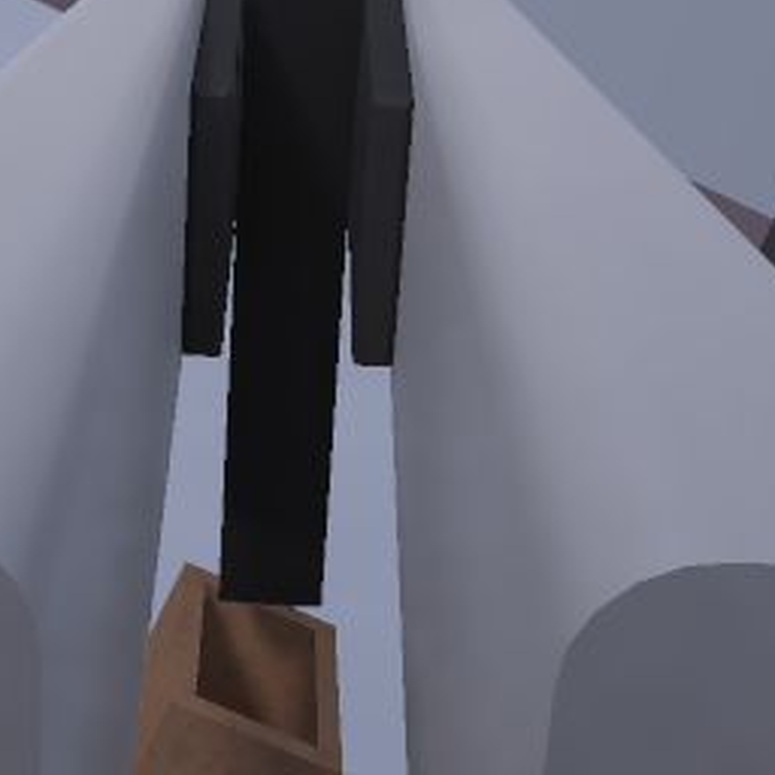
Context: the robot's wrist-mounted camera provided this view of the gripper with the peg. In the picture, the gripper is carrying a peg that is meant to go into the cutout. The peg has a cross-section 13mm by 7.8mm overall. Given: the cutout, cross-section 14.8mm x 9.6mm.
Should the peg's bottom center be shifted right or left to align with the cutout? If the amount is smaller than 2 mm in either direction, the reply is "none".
Right
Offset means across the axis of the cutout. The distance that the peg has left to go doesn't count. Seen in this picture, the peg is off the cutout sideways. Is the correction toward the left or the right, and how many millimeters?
Toward the right, 2.7 mm
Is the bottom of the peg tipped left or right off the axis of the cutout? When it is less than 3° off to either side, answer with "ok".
Right
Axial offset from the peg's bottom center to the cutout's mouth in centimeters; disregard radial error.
0.44 cm
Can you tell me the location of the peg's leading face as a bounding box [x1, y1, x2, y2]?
[230, 507, 310, 607]
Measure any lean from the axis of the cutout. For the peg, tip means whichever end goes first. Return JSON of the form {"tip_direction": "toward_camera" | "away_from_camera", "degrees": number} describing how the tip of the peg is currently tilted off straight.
{"tip_direction": "away_from_camera", "degrees": 15.0}
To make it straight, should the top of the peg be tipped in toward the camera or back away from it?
It should be tipped 15.0 degrees back away from the camera.
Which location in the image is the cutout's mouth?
[258, 660]
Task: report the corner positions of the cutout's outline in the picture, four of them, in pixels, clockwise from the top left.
[205, 582], [314, 629], [318, 748], [195, 695]
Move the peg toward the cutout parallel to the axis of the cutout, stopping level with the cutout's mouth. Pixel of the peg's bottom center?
[248, 602]
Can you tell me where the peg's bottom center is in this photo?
[271, 555]
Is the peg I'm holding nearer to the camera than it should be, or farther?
It's farther than it should be.
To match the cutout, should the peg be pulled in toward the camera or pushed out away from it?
Pulled in
